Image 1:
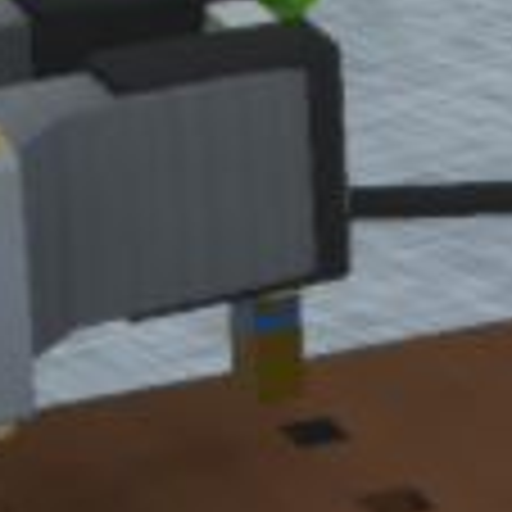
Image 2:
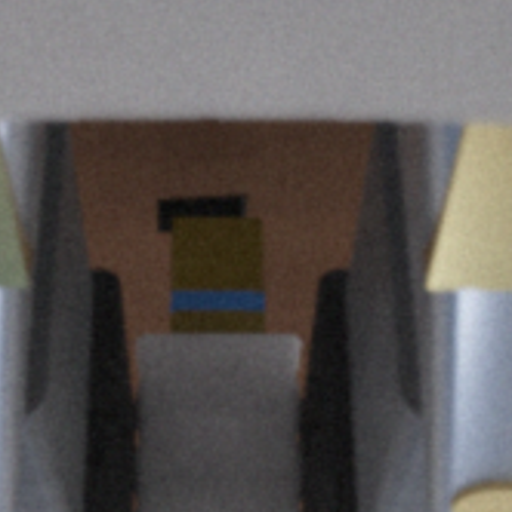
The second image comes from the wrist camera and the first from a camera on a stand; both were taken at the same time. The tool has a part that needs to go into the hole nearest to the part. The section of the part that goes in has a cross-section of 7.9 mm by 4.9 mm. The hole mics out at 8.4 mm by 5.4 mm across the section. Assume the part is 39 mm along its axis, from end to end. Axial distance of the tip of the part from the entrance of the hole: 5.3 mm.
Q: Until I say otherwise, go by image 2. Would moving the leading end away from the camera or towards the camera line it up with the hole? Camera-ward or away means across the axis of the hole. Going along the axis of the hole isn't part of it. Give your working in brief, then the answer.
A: Image 2: leading end at [217, 232], hole at [202, 214]
Image 1: leading end at [269, 388], hole at [314, 432]
Let g be the gap along the axis, d the offset away from image 2's camera, and s the offset to the right in image 2
s ≈ 1.2 mm
In image 2 it looks 1.9 mm out along the axis: 0.8 g + 0.6 d = 1.9
In image 1 it looks -4.1 mm across the axis (right is positive): 0.92 d - 0.39 s = -4.1
Solving: g = 5.3 mm, d = -3.9 mm
=> away
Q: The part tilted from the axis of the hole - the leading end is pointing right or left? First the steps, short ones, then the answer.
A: Leading end at [217, 232]
20 mm back along its center line: [217, 428]
If it were straight, that would be at [242, 428]
The difference has a component of 24.6 px left
At about 12.26 px/mm, that's 24.6 / 12.26 = 2.0 mm
Its back end leans asin(2.0 / 20) = 6° that way, so its leading end points right
=> right
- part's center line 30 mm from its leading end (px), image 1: [253, 108]
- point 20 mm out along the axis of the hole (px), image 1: [299, 242]
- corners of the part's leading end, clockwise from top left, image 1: [232, 379], [278, 369], [306, 396], [258, 407]
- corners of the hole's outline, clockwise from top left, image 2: [157, 199], [248, 194], [244, 228], [157, 233]
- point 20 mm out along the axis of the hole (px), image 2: [225, 397]
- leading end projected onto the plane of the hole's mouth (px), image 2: [211, 187]
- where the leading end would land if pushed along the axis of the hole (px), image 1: [272, 438]
